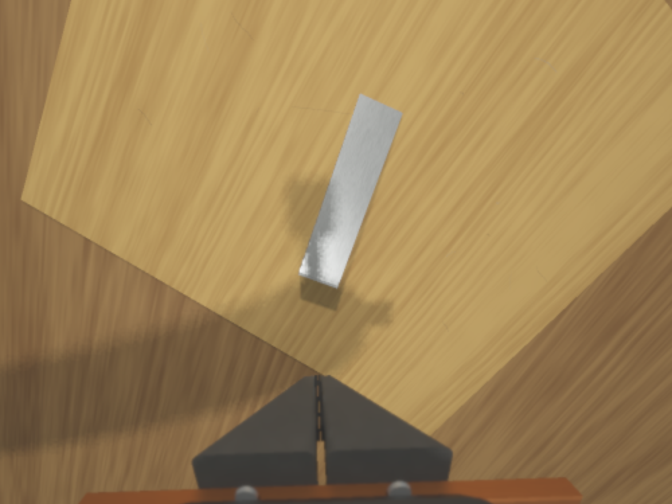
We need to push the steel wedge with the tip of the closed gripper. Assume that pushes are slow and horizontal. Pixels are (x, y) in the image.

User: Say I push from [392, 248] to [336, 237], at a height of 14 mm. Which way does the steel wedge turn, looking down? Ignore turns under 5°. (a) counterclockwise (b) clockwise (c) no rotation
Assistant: b
